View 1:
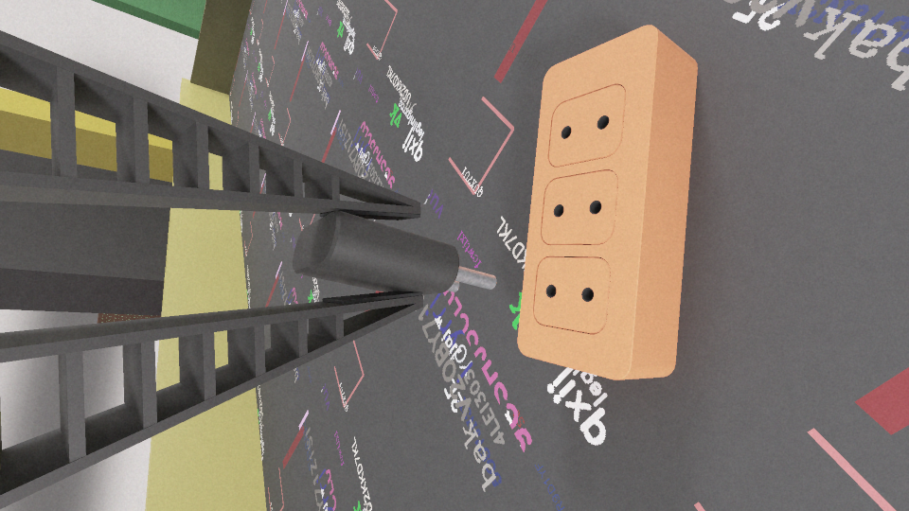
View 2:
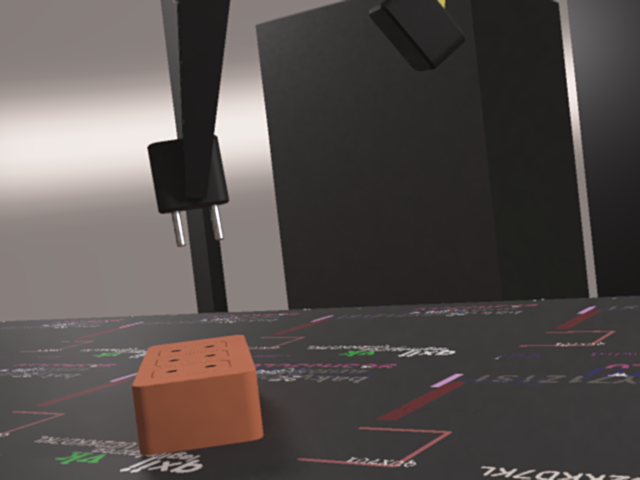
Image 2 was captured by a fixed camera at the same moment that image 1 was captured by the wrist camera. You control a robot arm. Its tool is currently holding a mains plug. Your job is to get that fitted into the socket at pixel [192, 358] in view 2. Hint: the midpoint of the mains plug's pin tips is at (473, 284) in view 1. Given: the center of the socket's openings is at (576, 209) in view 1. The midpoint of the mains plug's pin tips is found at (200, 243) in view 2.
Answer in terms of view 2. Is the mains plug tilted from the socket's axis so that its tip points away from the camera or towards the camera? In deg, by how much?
6 degrees towards

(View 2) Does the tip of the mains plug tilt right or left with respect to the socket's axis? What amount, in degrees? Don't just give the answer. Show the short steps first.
Tip at (200, 243)
50 mm back along its center line: (182, 143)
If it were straight, that would be at (188, 141)
The difference has a component of 5.9 px left
At about 2.06 px/mm, that's 5.9 / 2.06 = 2.9 mm
Its back end leans asin(2.9 / 50) = 3° that way, so its tip points right
So: 3 degrees right

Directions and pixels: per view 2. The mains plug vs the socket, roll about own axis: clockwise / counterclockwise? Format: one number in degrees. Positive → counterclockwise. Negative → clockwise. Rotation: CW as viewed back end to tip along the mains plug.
6

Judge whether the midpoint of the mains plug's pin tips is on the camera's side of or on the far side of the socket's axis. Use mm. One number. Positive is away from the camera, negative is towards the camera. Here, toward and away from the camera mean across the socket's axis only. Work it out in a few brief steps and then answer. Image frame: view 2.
View 2: tip at (200, 243), socket at (192, 358)
View 1: tip at (473, 284), socket at (576, 209)
Let g be the gap along the axis, d the offset away from view 2's camera, and s the offset to the right in view 2
s ≈ 11.2 mm
In view 2 it looks 54.9 mm out along the axis: 0.99 g + 0.14 d = 54.9
In view 1 it looks 31.5 mm across the axis (down is positive): -0.95 d - 0.32 s = 31.5
Solving: g = 60.7 mm, d = -36.9 mm
So: -36.9

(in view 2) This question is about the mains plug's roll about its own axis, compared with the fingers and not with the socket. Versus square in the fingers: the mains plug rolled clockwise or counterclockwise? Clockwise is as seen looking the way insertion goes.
counterclockwise
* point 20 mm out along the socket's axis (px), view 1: (544, 199)
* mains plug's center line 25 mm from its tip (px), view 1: (404, 266)
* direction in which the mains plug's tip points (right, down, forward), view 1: [0.82, 0.24, 0.53]
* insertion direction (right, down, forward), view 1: [0.80, 0.13, 0.59]
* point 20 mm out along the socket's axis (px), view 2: (187, 320)
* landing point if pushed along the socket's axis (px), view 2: (215, 365)
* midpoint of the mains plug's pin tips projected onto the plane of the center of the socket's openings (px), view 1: (592, 298)

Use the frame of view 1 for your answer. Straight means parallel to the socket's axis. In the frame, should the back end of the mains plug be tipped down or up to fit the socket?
down

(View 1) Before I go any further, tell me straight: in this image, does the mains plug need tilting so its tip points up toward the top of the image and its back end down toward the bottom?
Yes

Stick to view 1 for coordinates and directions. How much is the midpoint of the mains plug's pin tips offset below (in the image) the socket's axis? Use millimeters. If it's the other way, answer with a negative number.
34.4
